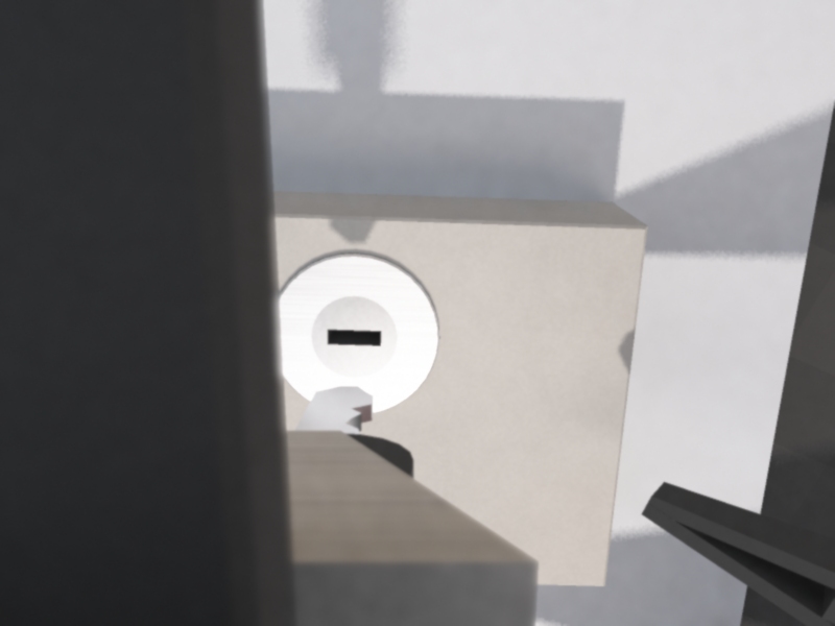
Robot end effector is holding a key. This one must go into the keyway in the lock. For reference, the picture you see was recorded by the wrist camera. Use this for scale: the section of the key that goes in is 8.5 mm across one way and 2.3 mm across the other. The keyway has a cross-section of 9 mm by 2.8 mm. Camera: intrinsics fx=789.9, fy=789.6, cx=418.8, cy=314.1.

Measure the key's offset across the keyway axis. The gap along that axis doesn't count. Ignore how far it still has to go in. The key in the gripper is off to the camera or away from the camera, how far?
Away from the camera, 0.6 mm.

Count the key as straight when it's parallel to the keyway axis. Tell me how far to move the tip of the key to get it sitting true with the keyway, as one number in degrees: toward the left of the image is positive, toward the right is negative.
2.4°

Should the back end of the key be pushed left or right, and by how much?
Right, 2.4°

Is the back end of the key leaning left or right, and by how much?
Left, 2.4°

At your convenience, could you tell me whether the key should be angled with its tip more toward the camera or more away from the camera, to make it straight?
Toward

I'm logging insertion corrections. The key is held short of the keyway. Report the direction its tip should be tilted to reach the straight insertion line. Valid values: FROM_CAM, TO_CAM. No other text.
TO_CAM

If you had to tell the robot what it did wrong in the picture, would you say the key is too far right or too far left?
I'd say it's too far right.

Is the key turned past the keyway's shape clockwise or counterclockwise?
counterclockwise
